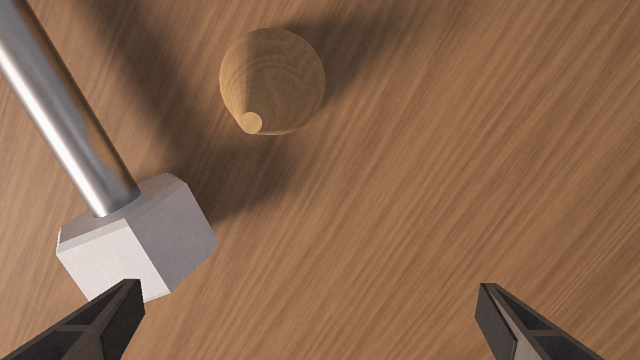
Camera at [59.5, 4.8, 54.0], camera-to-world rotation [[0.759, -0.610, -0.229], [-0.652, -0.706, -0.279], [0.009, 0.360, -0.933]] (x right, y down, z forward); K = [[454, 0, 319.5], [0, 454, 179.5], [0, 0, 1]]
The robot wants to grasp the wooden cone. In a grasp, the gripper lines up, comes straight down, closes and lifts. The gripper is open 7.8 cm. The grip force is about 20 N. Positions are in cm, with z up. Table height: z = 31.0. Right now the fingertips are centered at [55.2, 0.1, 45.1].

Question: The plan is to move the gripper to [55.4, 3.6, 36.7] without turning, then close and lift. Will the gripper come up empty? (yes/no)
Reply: no
